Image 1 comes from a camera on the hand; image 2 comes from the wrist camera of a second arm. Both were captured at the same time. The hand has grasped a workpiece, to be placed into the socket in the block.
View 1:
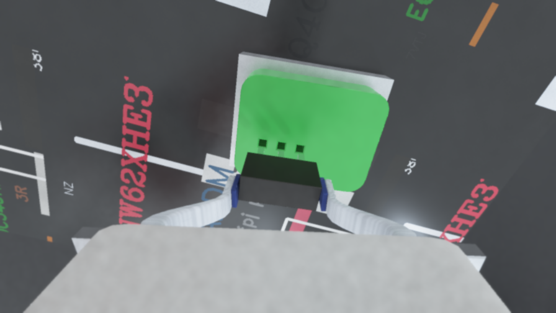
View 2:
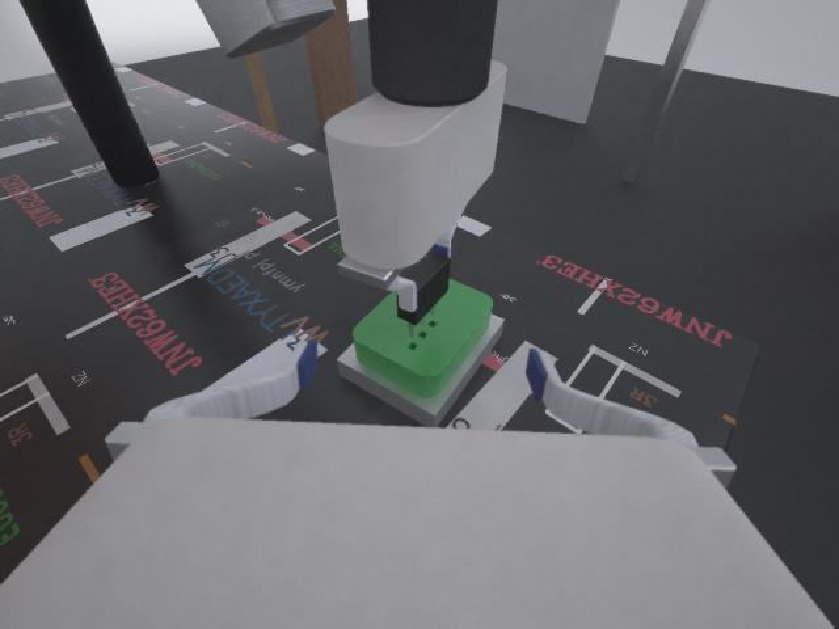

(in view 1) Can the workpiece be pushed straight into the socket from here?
Yes. It's lined up and straight, so slide it straight in.

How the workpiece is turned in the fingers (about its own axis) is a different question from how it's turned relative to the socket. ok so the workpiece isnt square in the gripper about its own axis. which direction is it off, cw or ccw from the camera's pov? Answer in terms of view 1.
cw

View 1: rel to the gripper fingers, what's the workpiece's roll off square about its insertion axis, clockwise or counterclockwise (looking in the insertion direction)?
clockwise
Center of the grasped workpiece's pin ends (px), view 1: (280, 153)
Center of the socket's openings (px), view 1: (281, 146)
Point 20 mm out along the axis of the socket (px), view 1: (280, 160)
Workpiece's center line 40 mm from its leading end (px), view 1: (279, 189)
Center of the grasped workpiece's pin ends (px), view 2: (423, 324)
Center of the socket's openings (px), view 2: (422, 334)
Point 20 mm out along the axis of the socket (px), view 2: (422, 312)
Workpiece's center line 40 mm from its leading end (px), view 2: (424, 275)
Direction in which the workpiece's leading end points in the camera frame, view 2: [-0.01, 0.71, 0.70]
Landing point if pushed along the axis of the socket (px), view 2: (423, 334)
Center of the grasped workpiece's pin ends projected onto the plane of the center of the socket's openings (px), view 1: (281, 147)

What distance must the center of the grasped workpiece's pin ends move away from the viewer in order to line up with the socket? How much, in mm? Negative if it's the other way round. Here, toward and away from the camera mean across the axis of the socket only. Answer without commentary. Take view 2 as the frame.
+0.3
